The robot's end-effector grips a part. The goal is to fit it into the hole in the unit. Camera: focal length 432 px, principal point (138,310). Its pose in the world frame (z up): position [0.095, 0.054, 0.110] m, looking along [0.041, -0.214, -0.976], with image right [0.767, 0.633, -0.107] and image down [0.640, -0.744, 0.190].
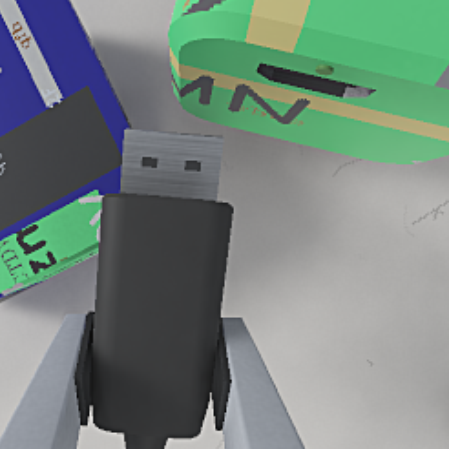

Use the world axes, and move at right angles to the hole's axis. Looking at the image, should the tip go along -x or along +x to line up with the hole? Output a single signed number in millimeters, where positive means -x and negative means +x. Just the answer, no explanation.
-14.6
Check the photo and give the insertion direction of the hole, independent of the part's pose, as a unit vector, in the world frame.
[-0.43, 0.90, 0.00]
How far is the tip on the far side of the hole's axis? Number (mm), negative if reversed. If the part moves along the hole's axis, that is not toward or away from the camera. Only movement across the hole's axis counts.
2.4
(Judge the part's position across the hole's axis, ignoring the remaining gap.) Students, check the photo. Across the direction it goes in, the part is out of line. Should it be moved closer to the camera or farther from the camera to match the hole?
Closer
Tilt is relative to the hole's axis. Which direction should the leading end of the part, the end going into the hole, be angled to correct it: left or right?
right
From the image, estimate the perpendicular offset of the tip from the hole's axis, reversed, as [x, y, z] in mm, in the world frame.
[14.6, 6.9, 3.2]
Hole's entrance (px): (311,83)
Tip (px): (173,135)
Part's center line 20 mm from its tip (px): (160,272)
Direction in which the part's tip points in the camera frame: [0.08, -0.98, -0.20]
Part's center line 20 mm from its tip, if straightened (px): (139,268)
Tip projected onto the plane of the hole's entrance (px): (191,63)
